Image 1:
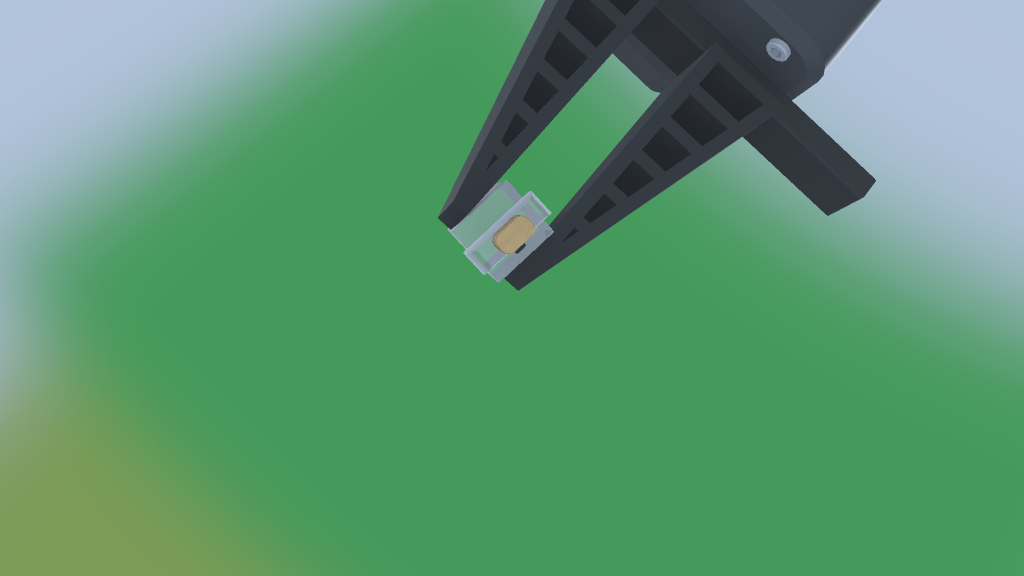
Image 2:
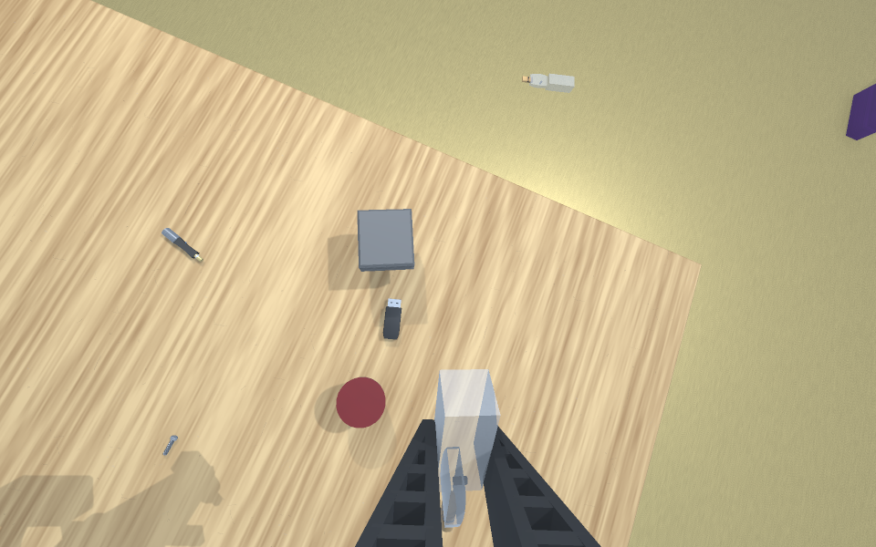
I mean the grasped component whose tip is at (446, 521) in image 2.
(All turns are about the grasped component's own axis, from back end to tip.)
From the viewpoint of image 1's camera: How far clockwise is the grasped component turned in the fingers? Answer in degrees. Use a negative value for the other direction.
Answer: 5

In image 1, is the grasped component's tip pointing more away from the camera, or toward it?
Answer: toward

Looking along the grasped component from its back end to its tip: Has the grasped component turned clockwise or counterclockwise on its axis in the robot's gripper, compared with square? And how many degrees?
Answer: counterclockwise, 5 degrees

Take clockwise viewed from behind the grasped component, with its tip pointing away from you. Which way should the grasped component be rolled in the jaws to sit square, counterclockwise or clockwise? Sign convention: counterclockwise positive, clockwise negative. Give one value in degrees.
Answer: -5
